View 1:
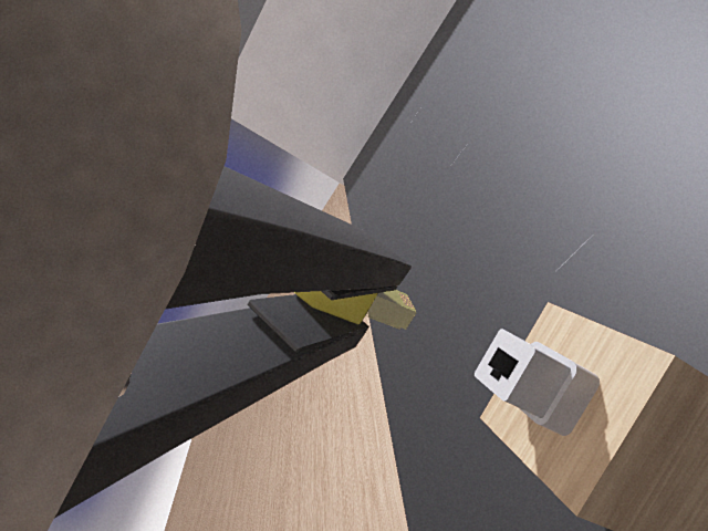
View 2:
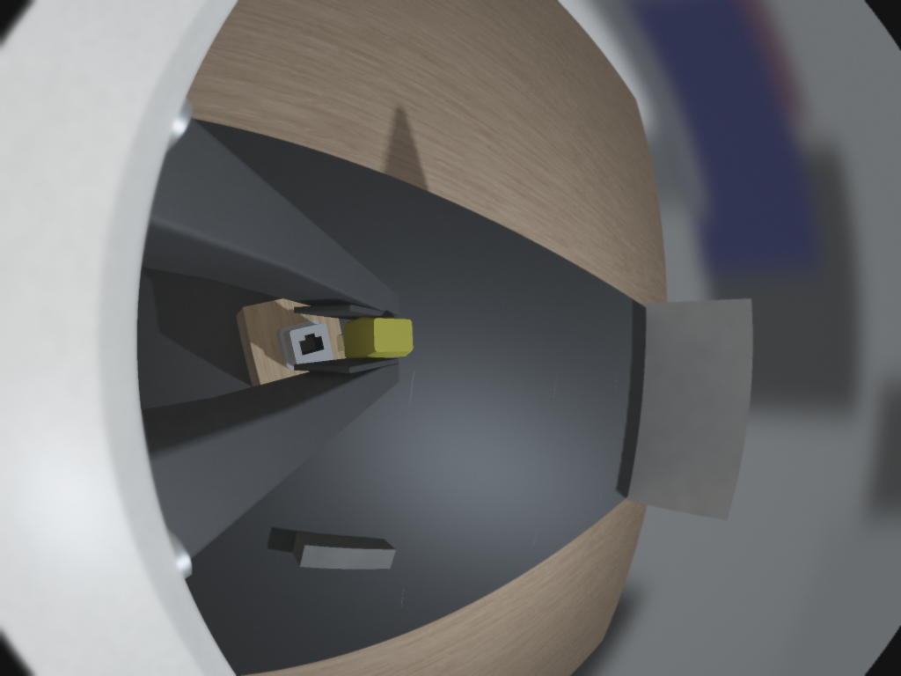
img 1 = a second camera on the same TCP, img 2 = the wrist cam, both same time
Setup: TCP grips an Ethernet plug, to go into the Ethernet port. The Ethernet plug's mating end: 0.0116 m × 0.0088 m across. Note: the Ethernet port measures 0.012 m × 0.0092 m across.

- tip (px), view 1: [407, 311]
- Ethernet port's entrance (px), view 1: [502, 362]
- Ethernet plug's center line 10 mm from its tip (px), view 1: [379, 300]
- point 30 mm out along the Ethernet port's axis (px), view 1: [430, 325]
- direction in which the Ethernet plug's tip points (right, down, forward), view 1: [0.88, 0.37, 0.31]
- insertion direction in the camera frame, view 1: [0.84, 0.44, 0.32]
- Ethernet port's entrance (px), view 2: [311, 345]
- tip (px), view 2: [350, 343]
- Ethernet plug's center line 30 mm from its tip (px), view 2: [384, 336]
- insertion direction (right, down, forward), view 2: [-0.64, 0.00, 0.76]
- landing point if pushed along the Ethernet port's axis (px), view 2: [322, 342]
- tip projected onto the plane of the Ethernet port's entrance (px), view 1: [492, 355]

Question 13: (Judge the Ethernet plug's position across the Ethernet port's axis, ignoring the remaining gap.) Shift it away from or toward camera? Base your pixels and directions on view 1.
Toward

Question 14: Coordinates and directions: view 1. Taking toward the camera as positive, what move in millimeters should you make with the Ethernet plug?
5.9 mm

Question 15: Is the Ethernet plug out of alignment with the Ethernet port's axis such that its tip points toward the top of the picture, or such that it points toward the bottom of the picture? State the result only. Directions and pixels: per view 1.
up

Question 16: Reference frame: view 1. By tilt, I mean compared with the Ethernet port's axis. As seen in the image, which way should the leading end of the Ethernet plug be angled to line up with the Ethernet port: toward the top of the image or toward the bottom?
bottom

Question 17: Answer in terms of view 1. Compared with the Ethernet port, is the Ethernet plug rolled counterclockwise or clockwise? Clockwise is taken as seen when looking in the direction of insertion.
clockwise

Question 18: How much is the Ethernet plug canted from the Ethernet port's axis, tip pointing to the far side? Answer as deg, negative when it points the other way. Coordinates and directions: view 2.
1
